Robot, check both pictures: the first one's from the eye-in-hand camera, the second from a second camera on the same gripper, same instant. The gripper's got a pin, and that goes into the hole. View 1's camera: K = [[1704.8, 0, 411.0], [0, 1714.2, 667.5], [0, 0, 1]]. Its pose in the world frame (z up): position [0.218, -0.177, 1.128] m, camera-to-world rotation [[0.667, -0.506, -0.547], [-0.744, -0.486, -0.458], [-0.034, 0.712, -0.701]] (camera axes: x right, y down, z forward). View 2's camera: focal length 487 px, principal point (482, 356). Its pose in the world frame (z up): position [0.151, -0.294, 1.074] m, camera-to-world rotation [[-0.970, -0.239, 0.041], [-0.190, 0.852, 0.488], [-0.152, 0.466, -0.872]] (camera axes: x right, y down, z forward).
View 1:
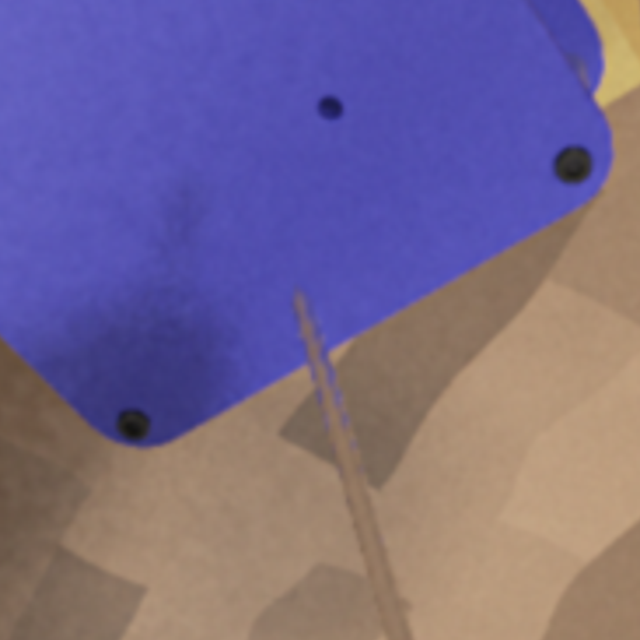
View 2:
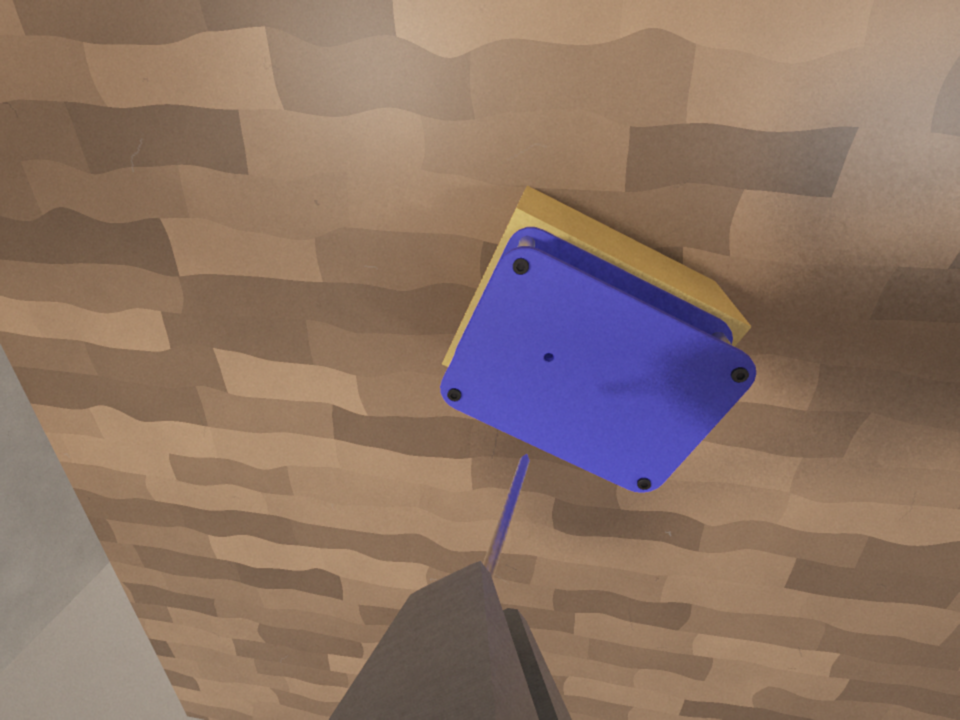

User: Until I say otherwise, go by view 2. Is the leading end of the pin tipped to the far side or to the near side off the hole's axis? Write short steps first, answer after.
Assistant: Leading end at (526, 454)
30 mm back along its center line: (500, 532)
If it were straight, that would be at (513, 570)
The difference has a component of 30.8 px to the near side
At about 4.23 px/mm, that's 30.8 / 4.23 = 7.3 mm
Its tail end leans asin(7.3 / 30) = 14° that way, so its leading end points to the far side
So: Far side
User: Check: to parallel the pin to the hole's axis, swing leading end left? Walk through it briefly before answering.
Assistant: Leading end at (526, 454)
30 mm back along its center line: (500, 532)
If it were straight, that would be at (513, 570)
The difference has a component of 15.6 px left
At about 6.14 px/mm, that's 15.6 / 6.14 = 2.5 mm
Its tail end leans asin(2.5 / 30) = 5° that way, so its leading end points right
So: Yes
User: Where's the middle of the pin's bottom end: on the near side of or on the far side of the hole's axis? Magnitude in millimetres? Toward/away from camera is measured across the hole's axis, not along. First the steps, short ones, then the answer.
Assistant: View 2: leading end at (526, 454), hole at (548, 357)
View 1: leading end at (296, 284), hole at (329, 109)
Let g be the gap along the axis, d the offset away from view 2's camera, and s the offset to the right in view 2
s ≈ -3.3 mm
In view 2 it looks 21.5 mm out along the axis: 0.47 g + 0.88 d + 0.02 s = 21.5
In view 1 it looks 16.0 mm out along the axis: 0.47 g - 0.34 d + 0.82 s = 16.0
Solving: g = 41.5 mm, d = 2.3 mm
So: Far side, 2.3 mm
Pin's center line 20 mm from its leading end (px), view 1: (336, 420)
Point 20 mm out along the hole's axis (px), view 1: (316, 202)
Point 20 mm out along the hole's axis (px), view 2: (546, 394)
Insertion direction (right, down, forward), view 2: [0.15, -0.47, 0.87]
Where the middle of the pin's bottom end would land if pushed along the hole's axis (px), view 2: (537, 363)
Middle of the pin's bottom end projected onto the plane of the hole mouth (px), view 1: (326, 76)
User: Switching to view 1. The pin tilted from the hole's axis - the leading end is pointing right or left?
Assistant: Left
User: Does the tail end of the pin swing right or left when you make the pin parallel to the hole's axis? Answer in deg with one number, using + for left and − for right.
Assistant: 15
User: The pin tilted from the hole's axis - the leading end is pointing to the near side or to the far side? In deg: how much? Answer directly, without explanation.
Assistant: Near side, 1 degree
